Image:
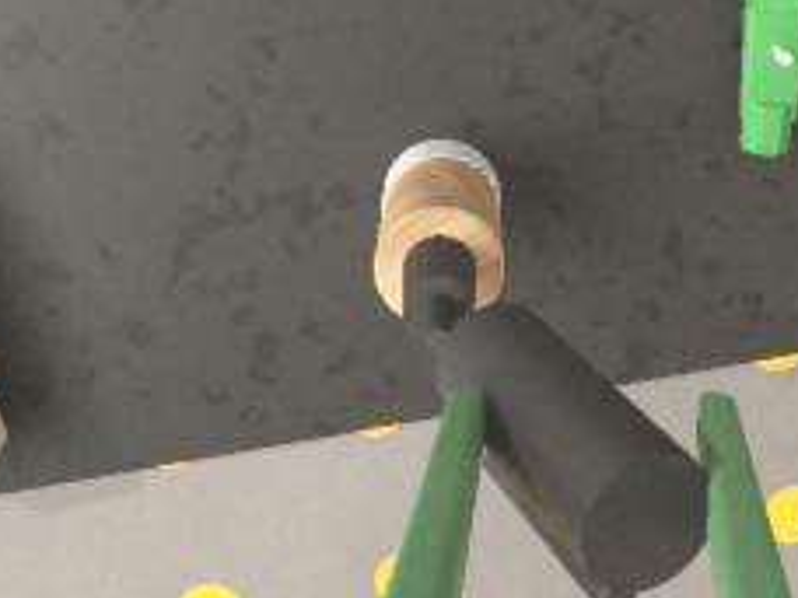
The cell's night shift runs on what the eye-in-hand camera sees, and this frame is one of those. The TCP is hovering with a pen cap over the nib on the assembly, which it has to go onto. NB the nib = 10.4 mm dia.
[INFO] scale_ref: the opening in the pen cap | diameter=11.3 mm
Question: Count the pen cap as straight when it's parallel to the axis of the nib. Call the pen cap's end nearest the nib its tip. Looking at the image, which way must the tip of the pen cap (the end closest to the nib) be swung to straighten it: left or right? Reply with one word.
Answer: right

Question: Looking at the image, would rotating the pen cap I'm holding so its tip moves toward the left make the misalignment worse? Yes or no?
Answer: Yes

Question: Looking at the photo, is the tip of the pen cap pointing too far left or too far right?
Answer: It's pointing too far left.

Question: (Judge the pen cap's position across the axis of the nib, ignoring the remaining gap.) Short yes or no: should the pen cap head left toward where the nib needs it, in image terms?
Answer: Yes

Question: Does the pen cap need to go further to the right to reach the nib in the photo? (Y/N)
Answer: N

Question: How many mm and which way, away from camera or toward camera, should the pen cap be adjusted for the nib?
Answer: 3.5 mm away from the camera.
